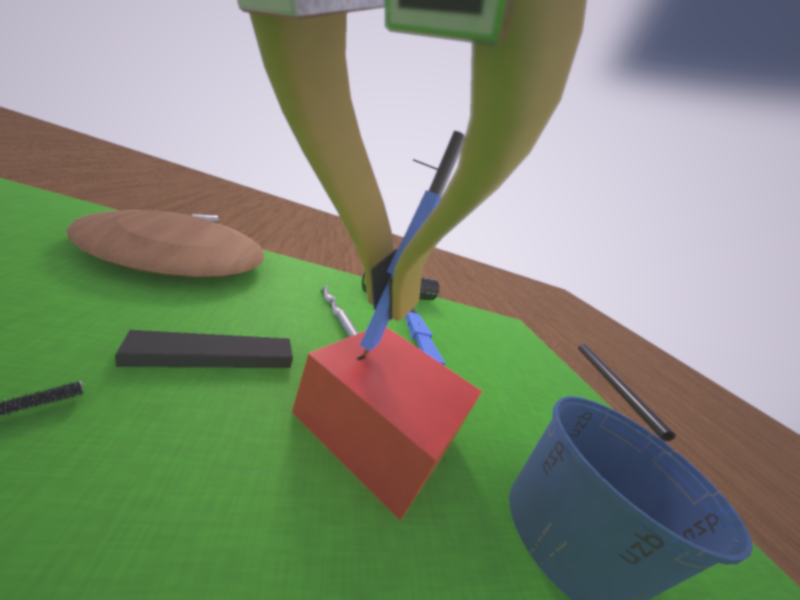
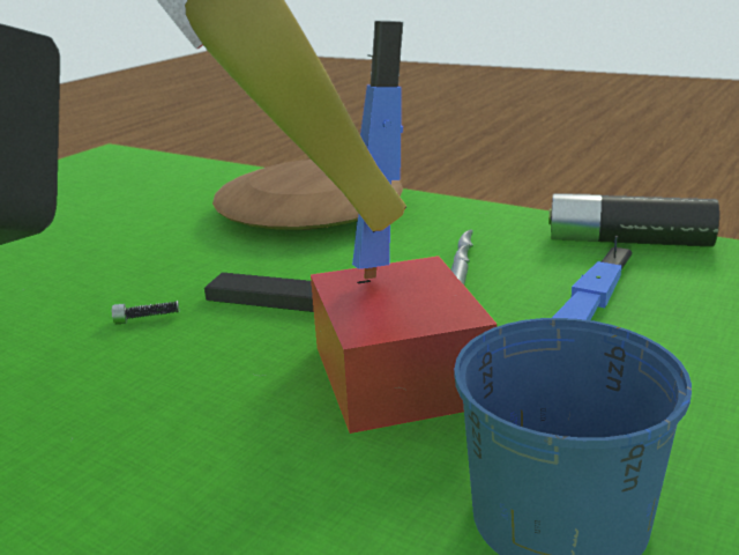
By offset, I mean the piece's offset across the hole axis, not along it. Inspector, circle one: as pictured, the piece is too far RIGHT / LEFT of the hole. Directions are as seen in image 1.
Right
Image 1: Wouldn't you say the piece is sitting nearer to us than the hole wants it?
No
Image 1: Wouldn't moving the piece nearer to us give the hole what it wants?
Yes
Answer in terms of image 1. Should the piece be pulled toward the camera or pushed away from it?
pulled
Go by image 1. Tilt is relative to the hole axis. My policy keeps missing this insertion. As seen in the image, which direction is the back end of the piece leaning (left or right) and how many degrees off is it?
Right, 2.5 degrees
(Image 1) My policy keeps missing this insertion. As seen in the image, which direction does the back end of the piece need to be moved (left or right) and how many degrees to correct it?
Left, 2.5 degrees
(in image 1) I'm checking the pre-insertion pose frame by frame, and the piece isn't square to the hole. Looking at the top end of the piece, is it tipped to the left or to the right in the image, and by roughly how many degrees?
To the right, about 2.5°
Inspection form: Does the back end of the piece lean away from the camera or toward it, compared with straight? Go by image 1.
The back end leans 6.8° away from the camera.
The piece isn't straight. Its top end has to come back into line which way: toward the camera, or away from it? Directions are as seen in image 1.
toward
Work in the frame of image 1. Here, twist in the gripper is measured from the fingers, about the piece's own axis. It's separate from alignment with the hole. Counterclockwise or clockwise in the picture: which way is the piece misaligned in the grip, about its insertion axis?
counterclockwise
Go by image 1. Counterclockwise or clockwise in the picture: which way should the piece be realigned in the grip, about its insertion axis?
clockwise
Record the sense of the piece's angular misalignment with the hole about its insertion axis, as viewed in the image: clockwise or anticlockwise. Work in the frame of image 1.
anticlockwise
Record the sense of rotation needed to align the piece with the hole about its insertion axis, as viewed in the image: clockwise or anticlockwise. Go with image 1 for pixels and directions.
clockwise
